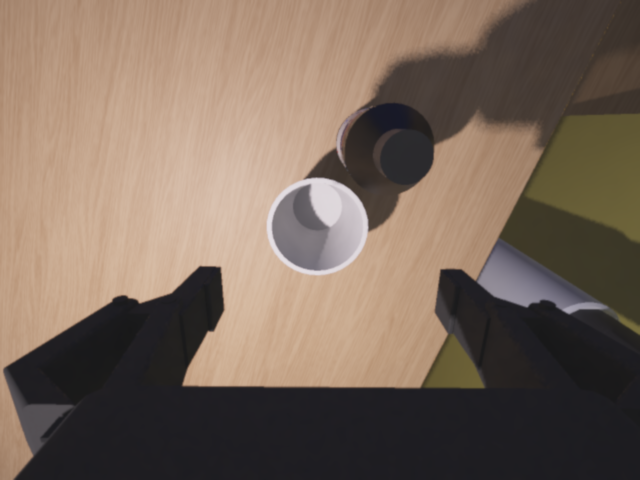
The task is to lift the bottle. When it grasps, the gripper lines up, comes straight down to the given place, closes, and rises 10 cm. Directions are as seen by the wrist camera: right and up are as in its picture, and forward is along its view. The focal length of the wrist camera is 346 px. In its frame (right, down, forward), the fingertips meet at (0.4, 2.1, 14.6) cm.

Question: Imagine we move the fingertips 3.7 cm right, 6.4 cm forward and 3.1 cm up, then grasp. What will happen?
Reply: The fingers miss it, and close on air.

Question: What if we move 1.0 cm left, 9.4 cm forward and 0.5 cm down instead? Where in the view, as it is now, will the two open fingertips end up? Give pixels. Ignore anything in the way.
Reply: (247, 276) and (377, 278)

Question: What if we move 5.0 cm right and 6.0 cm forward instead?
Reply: (335, 274) and (486, 276)
